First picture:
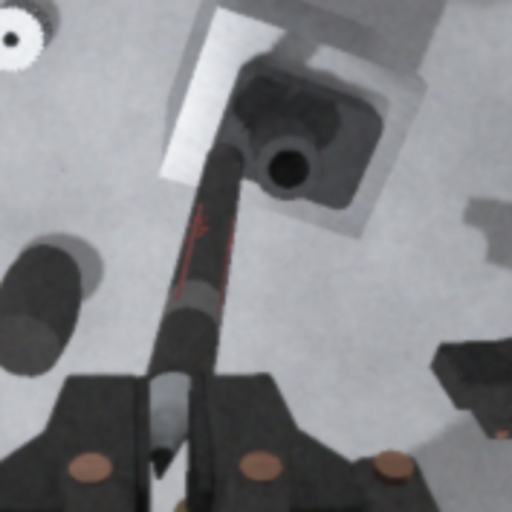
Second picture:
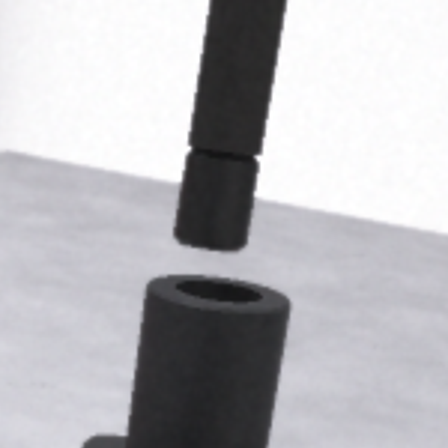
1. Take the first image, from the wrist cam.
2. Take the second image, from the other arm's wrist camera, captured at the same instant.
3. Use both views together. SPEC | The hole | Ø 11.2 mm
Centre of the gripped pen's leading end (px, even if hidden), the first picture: (224, 160)
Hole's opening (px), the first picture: (288, 169)
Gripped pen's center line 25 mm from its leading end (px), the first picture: (218, 192)
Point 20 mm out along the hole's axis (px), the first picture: (296, 198)
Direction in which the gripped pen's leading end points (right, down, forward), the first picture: [0.15, -0.53, 0.84]
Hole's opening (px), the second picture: (218, 291)
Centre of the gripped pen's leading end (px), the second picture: (208, 247)
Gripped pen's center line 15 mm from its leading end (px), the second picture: (226, 136)
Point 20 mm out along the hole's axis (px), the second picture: (242, 130)
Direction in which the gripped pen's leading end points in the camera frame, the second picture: [-0.13, 0.96, 0.25]
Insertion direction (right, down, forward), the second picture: [-0.10, 0.93, 0.35]
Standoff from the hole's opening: 2.1 mm
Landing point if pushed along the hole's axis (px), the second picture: (206, 263)
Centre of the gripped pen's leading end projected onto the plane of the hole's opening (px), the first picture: (224, 157)

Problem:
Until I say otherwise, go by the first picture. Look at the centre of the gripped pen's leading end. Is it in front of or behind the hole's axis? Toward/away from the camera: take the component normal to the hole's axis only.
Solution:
In front

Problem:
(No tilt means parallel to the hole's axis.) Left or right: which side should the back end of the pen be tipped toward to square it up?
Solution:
Right

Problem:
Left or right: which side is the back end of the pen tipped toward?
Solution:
Left

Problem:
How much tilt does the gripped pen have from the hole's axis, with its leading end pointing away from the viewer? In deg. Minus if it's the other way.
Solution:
4
